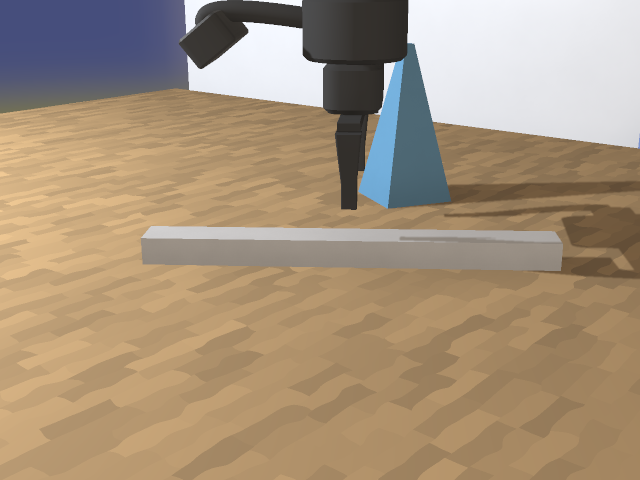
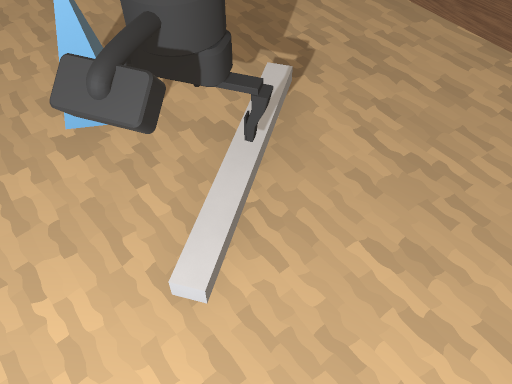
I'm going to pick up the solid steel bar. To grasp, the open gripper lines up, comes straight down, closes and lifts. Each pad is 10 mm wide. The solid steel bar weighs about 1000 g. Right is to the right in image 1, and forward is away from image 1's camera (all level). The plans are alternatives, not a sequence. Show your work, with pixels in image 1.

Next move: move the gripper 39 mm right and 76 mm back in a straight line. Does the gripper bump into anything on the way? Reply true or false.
Path of the gripper's tip: [353, 187] to [421, 218]
Height above the table: 38 mm to 38 mm
Nothing is in the way.
Answer: false

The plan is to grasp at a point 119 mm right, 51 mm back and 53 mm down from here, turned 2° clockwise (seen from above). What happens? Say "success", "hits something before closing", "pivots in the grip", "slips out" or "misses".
Open fingertips: [545, 312] and [530, 259]
Their height above the table: -15 mm
Way in: a finger hits the table at [539, 290].
Answer: hits something before closing

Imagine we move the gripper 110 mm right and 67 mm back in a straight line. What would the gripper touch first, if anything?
Path of the gripper's tip: [353, 187] to [535, 213]
Height above the table: 38 mm to 38 mm
Nothing is in the way.
Answer: Nothing
